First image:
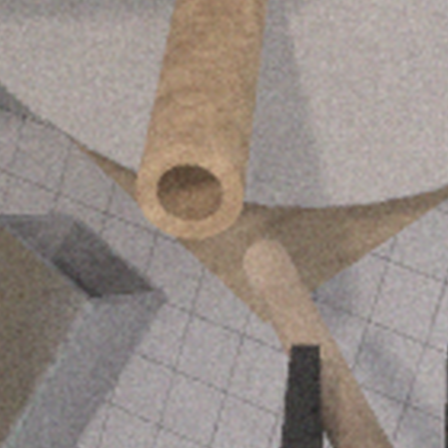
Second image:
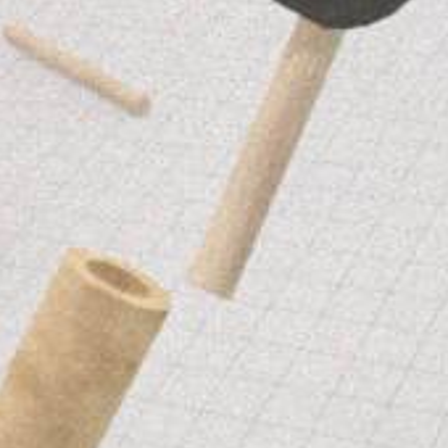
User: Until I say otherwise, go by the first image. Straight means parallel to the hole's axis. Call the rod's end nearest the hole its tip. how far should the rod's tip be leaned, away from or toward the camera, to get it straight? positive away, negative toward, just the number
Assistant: -8.1°
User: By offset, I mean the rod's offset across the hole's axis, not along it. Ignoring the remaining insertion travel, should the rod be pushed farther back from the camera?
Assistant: No.
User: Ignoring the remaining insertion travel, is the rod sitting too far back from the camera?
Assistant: Yes.
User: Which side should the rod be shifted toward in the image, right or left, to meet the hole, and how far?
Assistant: Left, 8 mm
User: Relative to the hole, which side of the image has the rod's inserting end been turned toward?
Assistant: Left
